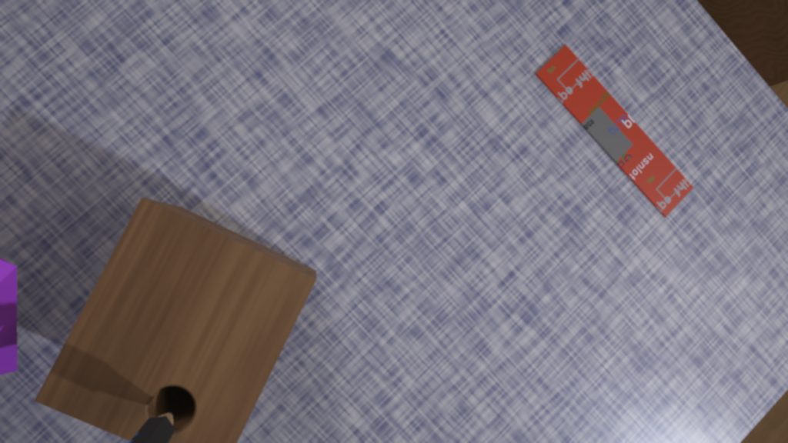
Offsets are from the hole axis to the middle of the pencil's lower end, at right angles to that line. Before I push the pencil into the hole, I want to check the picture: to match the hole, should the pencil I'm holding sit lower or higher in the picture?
higher
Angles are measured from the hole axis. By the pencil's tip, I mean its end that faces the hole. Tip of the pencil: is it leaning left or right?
Left.
